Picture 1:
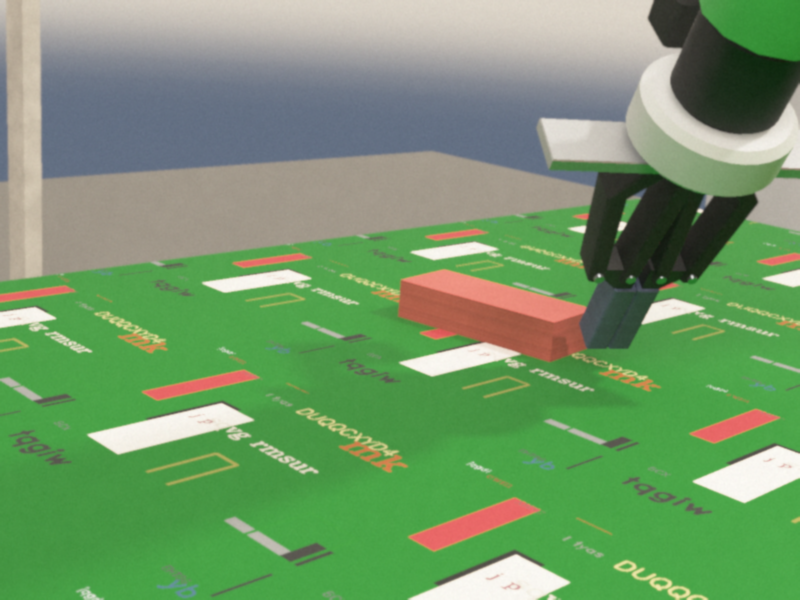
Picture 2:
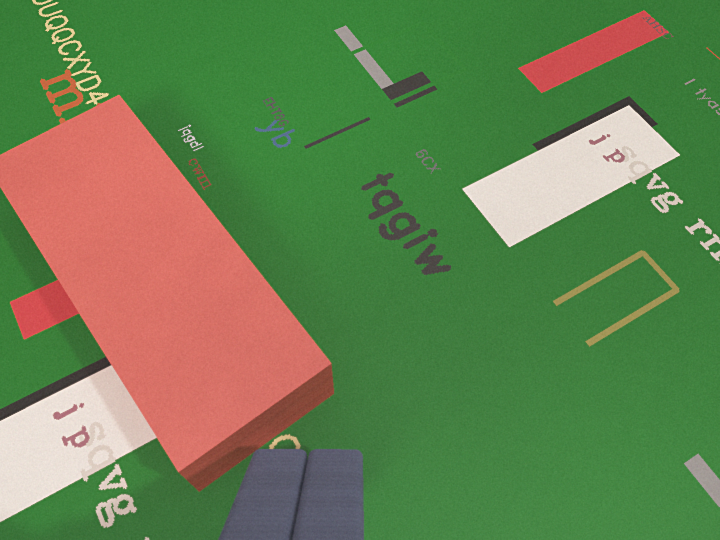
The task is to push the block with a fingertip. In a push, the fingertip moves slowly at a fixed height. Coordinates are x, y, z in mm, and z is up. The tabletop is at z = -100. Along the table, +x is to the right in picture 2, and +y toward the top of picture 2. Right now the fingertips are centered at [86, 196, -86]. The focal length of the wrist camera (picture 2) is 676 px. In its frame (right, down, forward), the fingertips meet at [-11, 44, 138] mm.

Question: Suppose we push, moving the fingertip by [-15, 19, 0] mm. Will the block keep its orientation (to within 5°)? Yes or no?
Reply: Yes

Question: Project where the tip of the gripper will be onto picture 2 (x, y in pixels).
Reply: [244, 398]

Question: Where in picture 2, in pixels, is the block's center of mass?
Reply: [155, 275]
